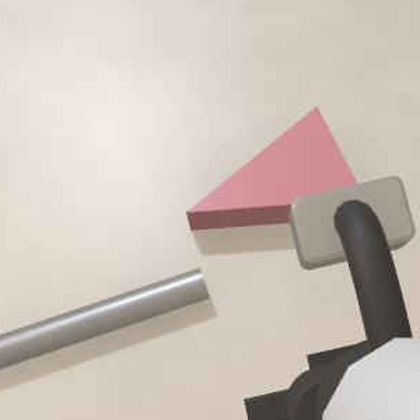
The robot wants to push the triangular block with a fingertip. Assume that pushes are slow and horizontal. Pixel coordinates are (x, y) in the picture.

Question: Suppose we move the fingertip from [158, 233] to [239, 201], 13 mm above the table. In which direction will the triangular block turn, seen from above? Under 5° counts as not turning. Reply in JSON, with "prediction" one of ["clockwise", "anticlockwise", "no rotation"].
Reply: {"prediction": "no rotation"}
